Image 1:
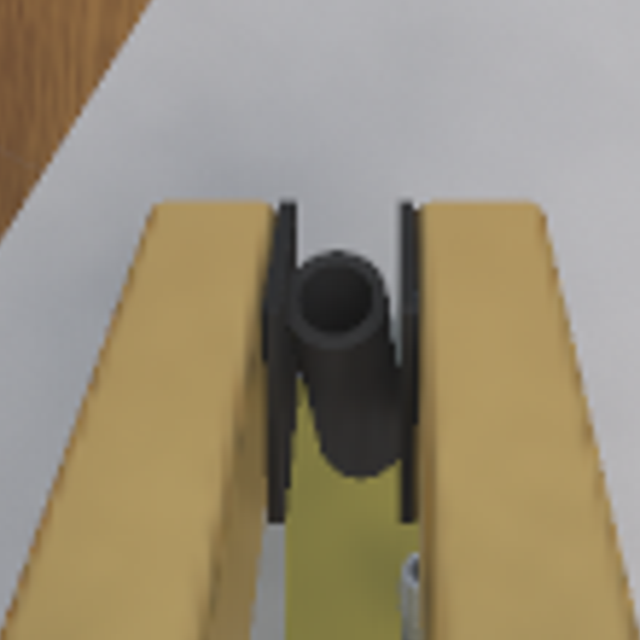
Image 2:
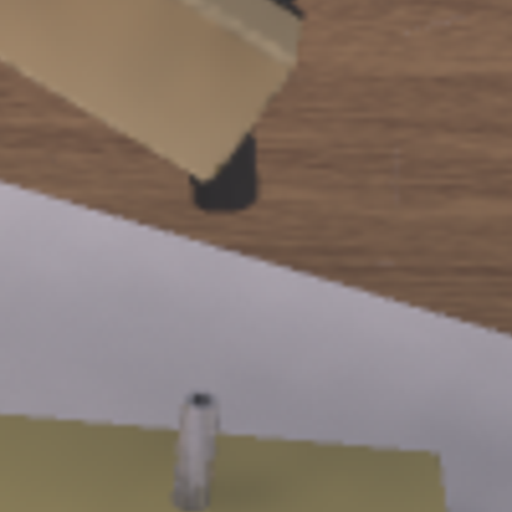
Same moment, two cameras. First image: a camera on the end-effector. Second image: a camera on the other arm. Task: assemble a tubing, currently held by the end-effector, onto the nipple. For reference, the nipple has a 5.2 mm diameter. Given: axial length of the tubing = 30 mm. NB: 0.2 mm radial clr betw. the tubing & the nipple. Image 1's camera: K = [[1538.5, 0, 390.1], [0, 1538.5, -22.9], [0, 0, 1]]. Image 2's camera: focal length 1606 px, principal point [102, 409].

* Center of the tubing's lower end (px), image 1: [362, 436]
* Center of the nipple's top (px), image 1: [422, 570]
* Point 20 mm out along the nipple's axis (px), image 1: [418, 471]
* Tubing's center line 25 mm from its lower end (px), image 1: [340, 323]
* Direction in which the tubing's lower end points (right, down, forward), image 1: [0.05, 0.59, 0.81]
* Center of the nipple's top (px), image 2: [201, 400]
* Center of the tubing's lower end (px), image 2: [225, 198]
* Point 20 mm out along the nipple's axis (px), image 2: [215, 264]
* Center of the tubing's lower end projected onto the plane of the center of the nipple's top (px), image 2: [207, 377]
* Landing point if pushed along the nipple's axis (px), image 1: [374, 569]

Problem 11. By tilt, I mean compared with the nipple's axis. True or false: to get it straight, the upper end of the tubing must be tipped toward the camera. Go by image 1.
False

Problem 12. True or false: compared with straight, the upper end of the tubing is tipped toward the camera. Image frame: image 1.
True

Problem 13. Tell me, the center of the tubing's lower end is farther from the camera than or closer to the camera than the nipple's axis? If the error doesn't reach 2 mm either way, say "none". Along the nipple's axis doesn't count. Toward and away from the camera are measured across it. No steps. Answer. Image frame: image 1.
none

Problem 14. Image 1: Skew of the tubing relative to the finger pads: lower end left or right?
Right

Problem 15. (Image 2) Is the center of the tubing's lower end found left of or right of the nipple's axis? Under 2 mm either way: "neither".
neither
